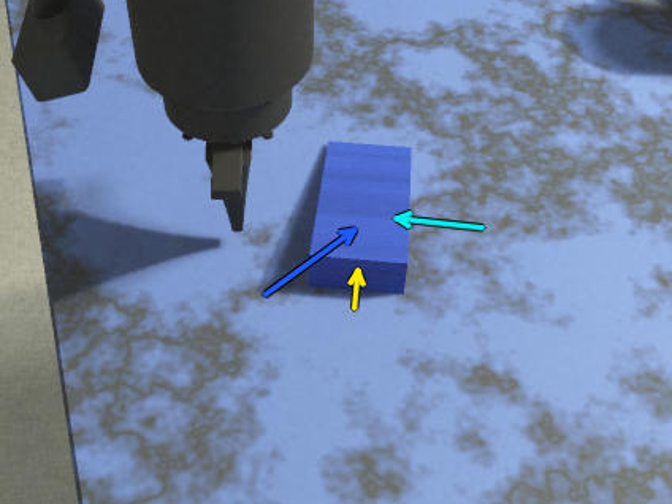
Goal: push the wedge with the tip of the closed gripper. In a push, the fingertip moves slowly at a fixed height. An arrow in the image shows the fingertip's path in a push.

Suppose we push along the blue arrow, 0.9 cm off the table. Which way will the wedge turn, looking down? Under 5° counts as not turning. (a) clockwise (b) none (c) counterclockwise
c
